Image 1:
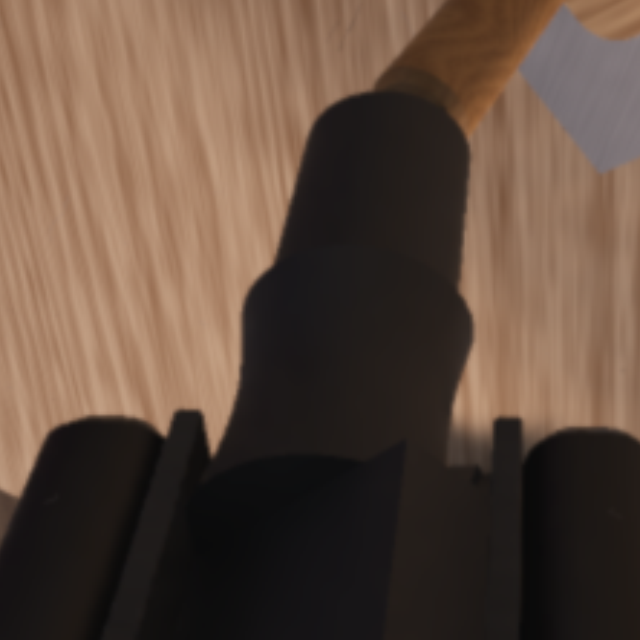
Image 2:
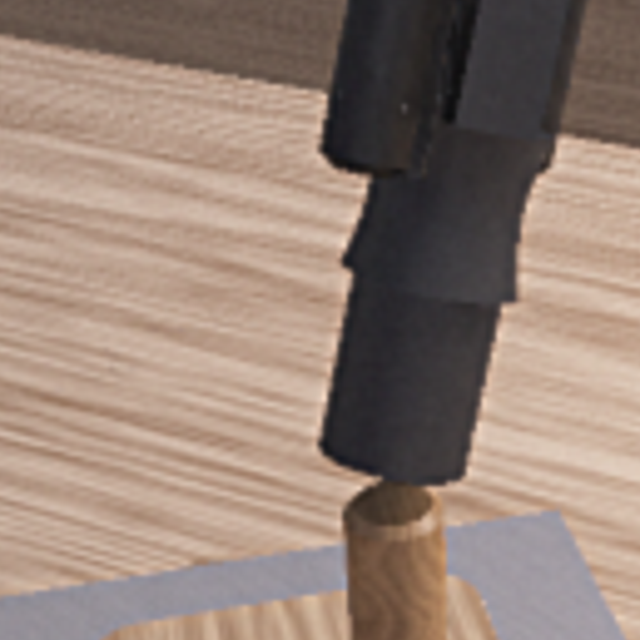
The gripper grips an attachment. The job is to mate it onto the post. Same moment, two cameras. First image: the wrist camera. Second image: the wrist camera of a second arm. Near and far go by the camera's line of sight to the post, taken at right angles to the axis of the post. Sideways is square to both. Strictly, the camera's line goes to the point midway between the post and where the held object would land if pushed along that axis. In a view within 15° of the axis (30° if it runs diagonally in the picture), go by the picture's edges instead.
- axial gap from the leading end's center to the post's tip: 6.2 mm
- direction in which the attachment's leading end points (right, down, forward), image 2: [-0.21, 0.95, 0.22]
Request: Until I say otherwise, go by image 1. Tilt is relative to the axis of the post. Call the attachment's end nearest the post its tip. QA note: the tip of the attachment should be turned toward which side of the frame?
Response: Right
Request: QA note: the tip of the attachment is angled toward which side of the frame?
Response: Left
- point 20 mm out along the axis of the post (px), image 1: (322, 237)
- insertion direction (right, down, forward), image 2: [0.00, 0.86, 0.52]
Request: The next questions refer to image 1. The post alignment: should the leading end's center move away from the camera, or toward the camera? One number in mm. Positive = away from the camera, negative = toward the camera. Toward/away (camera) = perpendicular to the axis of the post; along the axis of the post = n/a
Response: 0.0
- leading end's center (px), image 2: (391, 461)
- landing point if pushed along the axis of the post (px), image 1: (414, 119)
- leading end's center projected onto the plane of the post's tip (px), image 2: (393, 502)
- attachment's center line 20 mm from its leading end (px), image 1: (362, 302)
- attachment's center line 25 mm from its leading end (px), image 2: (432, 263)
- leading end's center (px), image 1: (388, 152)
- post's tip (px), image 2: (393, 502)
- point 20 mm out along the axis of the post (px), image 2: (387, 363)
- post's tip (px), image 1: (414, 119)
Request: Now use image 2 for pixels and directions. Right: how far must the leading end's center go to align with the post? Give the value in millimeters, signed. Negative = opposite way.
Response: 0.0
